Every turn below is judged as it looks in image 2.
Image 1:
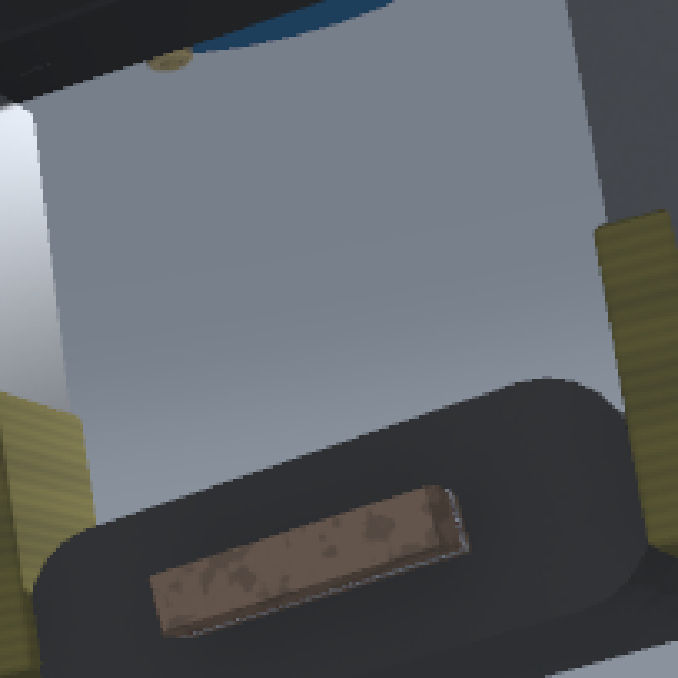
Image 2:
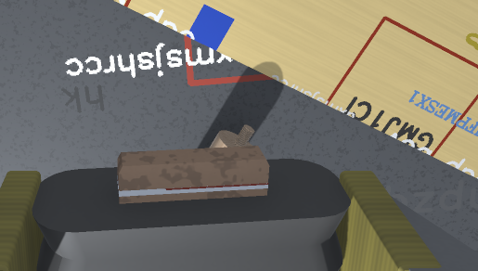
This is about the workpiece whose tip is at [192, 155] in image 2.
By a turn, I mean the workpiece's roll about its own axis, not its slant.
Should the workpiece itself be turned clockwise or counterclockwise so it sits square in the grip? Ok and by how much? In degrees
clockwise, 6°
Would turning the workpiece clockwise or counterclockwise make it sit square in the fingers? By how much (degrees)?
clockwise, 6°
